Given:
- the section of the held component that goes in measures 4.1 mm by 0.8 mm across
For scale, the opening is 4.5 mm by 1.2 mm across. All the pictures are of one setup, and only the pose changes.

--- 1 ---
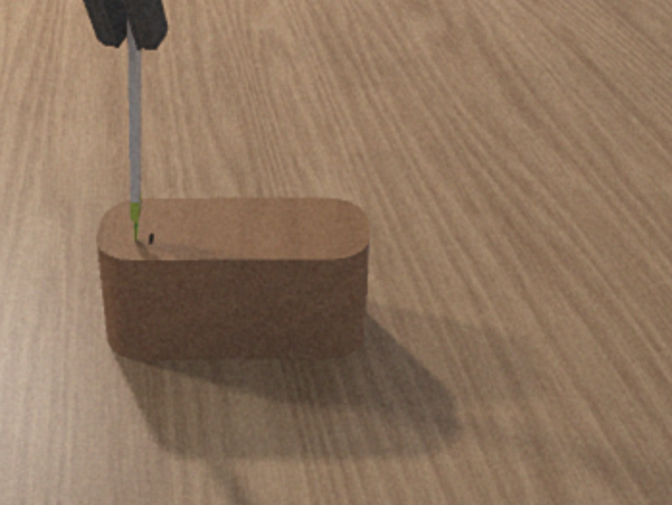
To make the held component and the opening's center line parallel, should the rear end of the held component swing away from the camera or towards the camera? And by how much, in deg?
towards, 0.4°

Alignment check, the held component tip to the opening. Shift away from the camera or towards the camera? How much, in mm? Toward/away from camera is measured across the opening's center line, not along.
away, 1 mm

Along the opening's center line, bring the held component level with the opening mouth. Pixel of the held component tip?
(136, 241)

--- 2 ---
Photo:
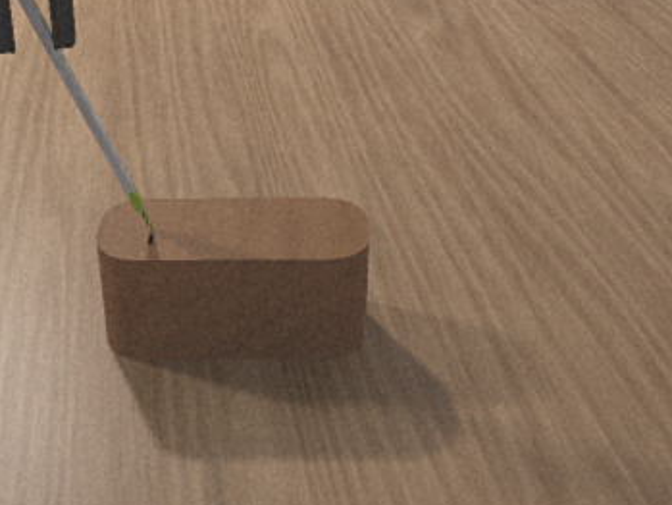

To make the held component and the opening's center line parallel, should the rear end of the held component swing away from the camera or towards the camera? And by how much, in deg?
towards, 4.8°

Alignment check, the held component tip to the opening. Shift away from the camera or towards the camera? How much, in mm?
towards, 4 mm

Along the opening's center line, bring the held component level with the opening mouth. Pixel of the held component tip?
(152, 230)

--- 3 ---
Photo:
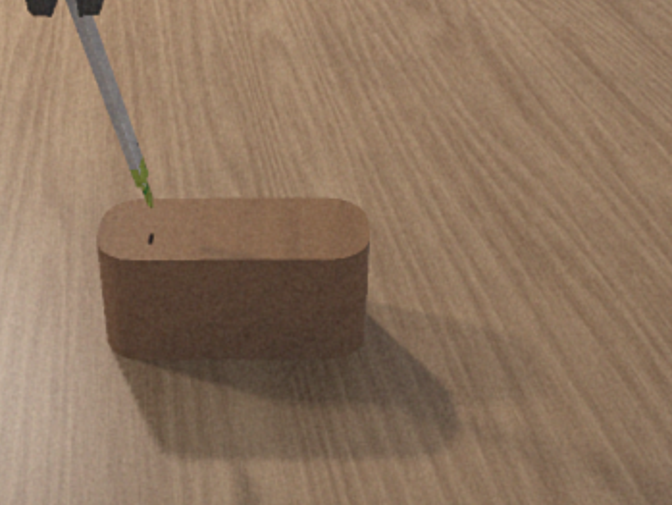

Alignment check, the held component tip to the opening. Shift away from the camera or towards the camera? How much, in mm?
0 mm

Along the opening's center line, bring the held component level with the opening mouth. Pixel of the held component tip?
(154, 237)

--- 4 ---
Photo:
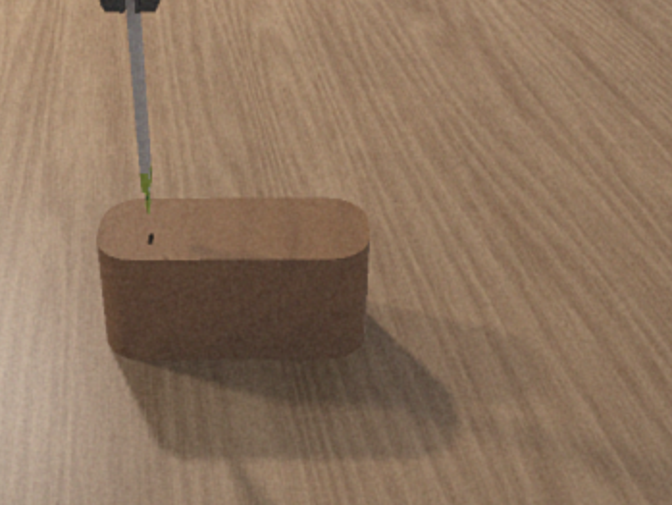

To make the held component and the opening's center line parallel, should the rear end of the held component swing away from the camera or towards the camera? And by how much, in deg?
0.0°

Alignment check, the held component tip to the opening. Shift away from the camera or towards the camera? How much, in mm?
0 mm

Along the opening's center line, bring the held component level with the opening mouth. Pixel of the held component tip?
(151, 238)

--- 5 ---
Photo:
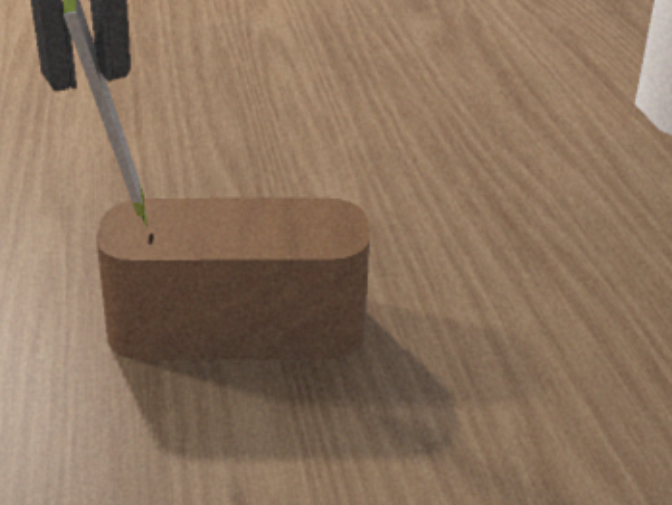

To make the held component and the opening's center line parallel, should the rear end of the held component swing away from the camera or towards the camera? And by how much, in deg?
away, 21.2°

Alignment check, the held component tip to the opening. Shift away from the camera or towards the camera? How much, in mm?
away, 5 mm

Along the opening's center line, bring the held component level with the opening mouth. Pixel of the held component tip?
(149, 251)
